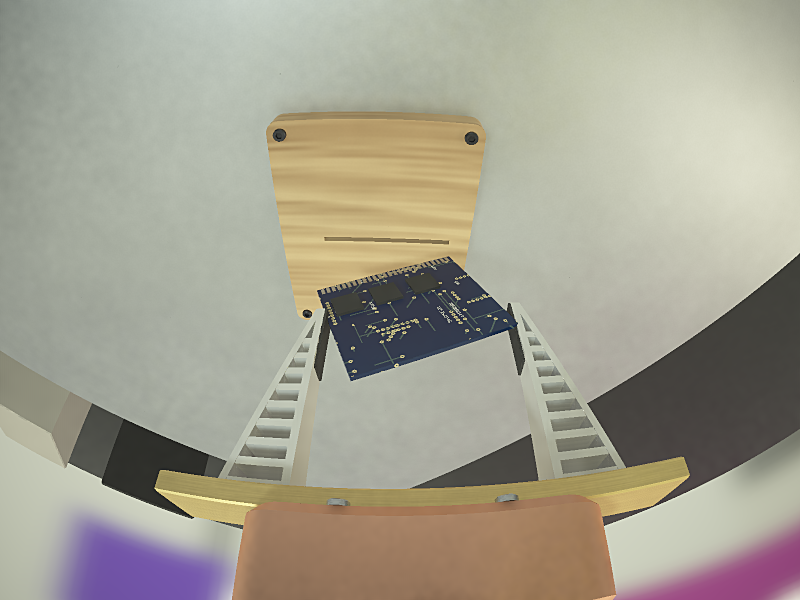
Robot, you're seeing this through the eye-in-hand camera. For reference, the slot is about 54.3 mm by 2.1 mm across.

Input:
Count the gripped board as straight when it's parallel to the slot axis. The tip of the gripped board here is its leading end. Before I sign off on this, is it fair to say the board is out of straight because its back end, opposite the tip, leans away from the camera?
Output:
No
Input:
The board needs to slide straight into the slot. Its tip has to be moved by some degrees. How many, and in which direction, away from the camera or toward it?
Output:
14 degrees, toward the camera.
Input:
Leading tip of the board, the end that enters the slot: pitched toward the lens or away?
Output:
Away
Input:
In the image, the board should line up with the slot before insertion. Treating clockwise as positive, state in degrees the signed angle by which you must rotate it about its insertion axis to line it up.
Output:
+5°
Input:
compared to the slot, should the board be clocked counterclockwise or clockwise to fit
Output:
clockwise
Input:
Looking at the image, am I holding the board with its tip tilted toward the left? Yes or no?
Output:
Yes
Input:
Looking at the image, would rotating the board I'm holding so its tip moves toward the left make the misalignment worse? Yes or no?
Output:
Yes
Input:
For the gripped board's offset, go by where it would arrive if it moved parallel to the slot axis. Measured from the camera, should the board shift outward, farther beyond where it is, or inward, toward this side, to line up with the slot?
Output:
Outward
